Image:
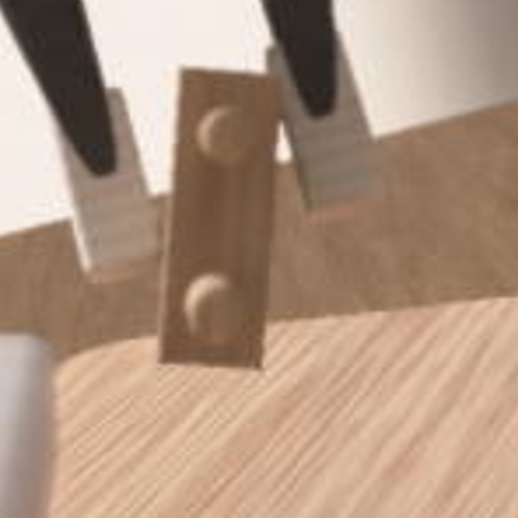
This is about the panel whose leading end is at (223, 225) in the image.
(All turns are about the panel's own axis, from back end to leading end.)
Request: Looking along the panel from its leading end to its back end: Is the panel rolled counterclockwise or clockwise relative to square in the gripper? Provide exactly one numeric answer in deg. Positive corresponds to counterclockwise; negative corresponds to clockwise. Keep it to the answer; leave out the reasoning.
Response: -19
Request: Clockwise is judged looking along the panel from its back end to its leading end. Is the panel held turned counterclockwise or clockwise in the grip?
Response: Counterclockwise
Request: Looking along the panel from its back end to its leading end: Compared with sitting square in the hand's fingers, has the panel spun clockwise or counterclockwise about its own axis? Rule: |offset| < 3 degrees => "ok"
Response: Counterclockwise
